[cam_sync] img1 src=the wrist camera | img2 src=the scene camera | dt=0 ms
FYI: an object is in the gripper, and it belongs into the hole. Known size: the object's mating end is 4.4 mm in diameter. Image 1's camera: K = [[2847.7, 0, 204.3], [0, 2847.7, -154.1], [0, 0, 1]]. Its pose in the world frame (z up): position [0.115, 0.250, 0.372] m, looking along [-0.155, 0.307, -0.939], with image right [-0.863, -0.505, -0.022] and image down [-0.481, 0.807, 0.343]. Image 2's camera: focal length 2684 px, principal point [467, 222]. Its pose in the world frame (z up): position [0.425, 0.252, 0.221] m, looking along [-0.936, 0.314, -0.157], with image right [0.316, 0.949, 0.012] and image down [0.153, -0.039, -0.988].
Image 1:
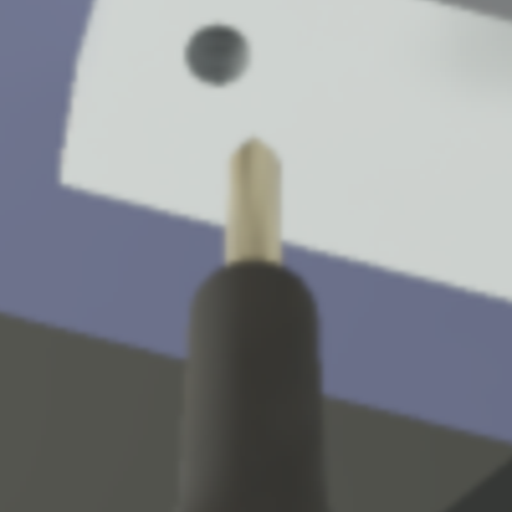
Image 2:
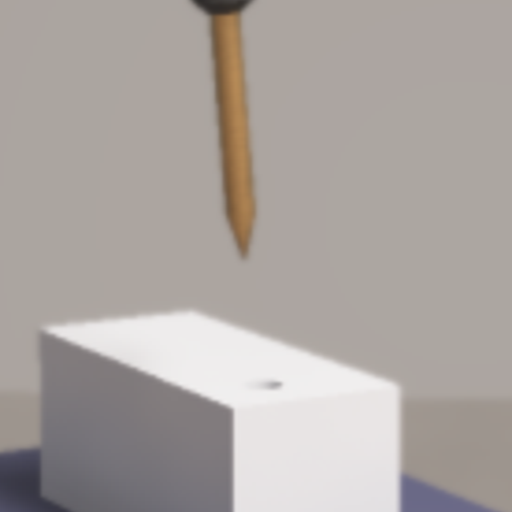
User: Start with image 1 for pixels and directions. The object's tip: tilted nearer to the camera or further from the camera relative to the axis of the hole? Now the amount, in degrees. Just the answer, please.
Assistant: Further, 5.9 degrees
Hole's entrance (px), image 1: [218, 55]
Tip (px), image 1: [254, 139]
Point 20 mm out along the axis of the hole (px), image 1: [213, 154]
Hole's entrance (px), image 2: [262, 384]
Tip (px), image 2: [244, 258]
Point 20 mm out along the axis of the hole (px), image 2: [262, 245]
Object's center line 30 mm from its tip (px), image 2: [227, 48]
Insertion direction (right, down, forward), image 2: [-0.01, 0.99, 0.16]
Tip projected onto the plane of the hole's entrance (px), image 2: [244, 381]
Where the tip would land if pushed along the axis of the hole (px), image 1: [255, 52]
